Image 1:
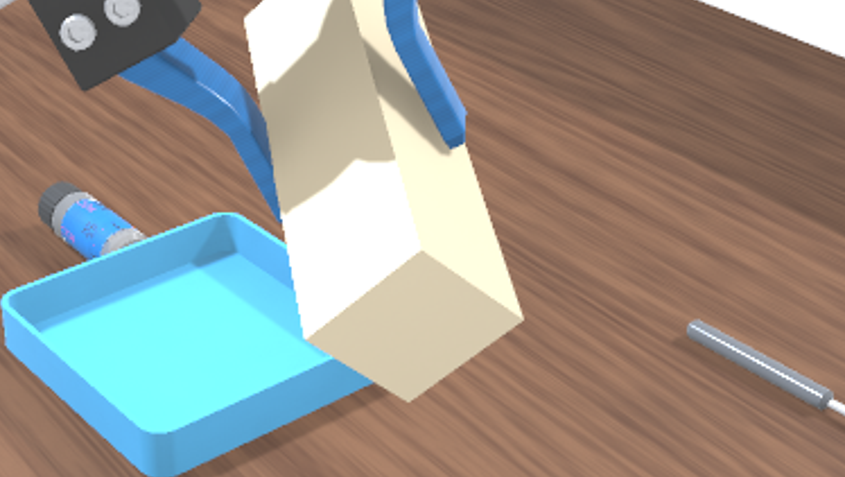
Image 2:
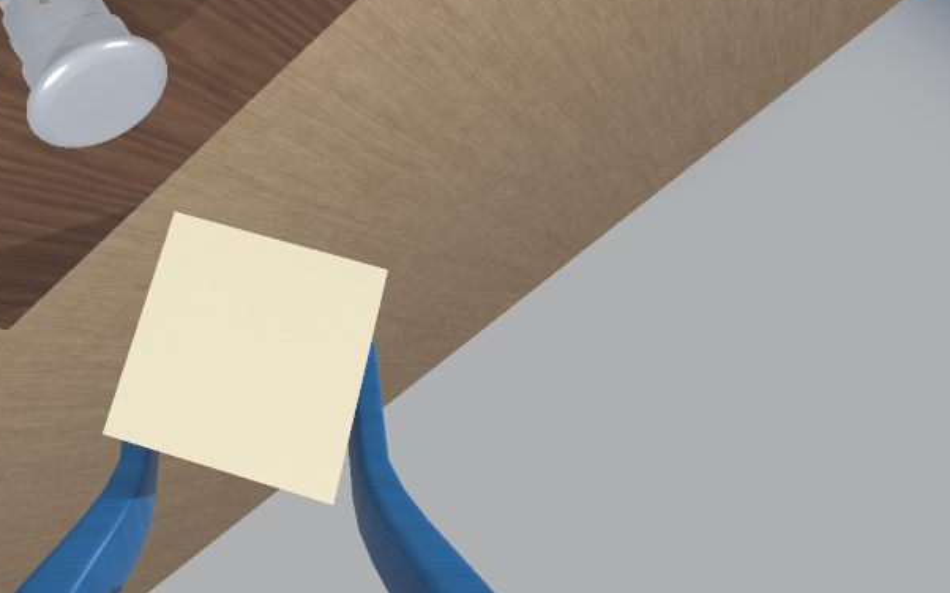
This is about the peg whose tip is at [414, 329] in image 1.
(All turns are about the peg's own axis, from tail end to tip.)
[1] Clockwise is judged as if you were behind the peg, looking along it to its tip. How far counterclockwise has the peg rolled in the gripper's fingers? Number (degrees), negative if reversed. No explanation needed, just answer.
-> -15.9

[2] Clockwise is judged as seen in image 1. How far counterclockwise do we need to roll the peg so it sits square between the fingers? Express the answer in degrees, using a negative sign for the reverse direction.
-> -15.9

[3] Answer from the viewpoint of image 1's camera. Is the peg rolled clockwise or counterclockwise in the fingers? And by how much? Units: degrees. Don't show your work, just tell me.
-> counterclockwise, 15.9°
